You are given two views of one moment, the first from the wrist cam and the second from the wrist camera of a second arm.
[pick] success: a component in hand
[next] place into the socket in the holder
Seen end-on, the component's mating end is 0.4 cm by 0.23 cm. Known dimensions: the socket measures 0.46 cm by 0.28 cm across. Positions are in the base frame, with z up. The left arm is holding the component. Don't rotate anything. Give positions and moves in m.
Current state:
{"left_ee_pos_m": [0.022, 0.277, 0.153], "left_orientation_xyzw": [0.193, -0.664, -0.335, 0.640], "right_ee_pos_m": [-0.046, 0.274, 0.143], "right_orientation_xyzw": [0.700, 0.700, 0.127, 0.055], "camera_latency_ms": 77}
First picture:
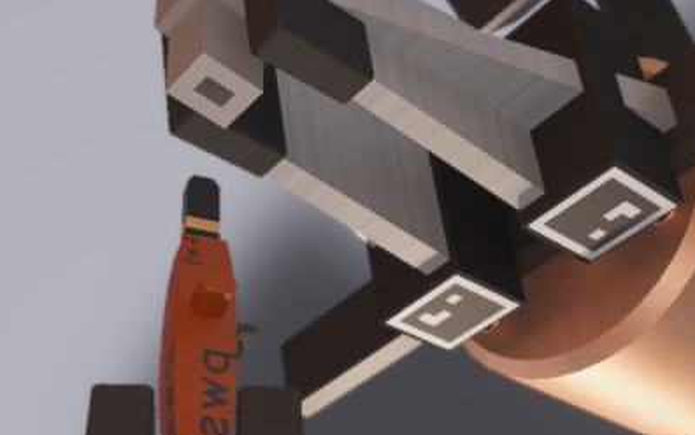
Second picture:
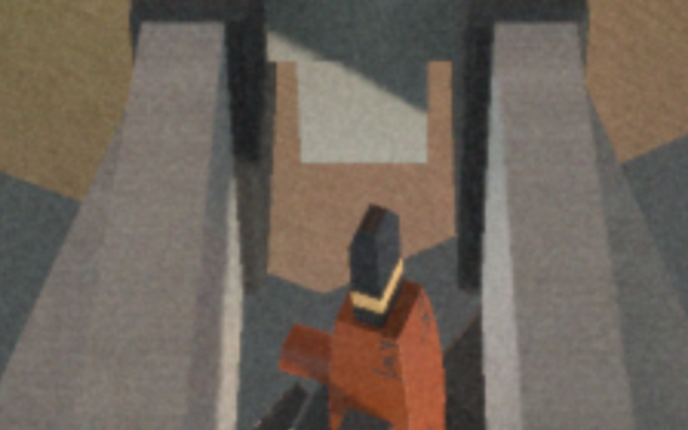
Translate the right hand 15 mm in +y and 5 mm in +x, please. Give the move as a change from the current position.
[0.005, 0.015, 0.000]
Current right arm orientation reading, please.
[0.700, 0.700, 0.127, 0.055]
